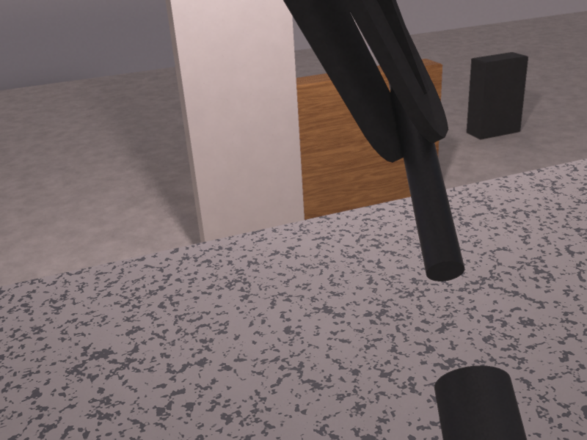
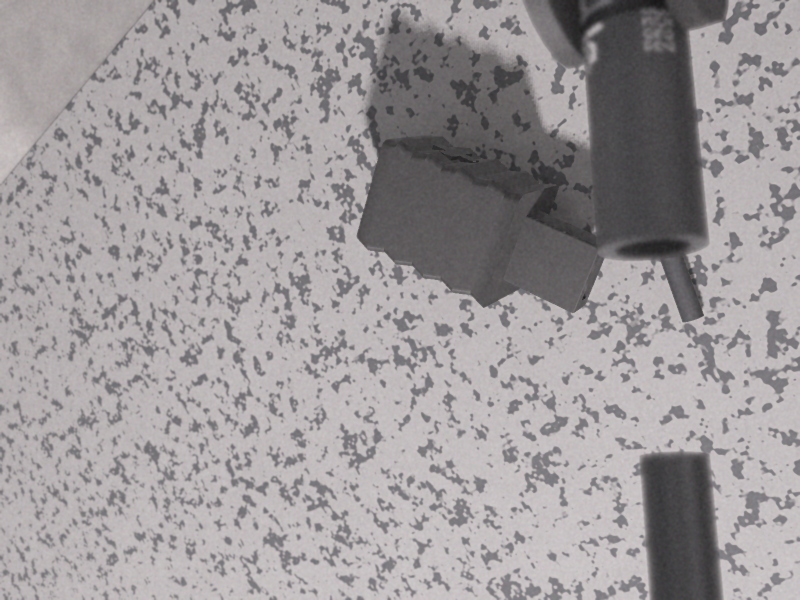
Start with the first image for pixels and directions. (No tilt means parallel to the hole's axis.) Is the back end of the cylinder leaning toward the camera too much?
Yes
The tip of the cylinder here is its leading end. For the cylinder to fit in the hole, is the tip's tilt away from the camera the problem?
Yes
